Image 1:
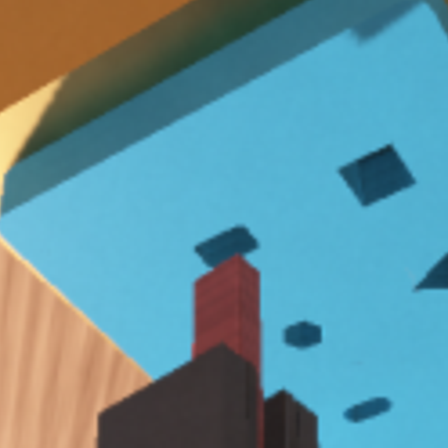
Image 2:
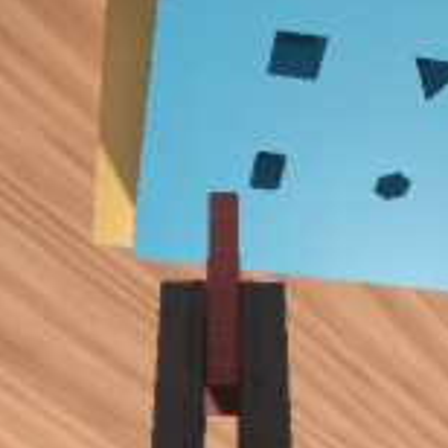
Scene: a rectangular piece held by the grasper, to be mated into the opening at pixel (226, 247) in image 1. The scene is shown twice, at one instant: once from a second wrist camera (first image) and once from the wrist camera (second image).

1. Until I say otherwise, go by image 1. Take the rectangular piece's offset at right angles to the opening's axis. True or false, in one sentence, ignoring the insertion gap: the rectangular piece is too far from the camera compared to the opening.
False, it is not too far from the camera.

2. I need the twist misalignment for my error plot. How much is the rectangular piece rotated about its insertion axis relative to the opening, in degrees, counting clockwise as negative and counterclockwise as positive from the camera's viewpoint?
8°

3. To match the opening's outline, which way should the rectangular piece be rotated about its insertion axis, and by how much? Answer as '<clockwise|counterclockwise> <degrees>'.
clockwise 8
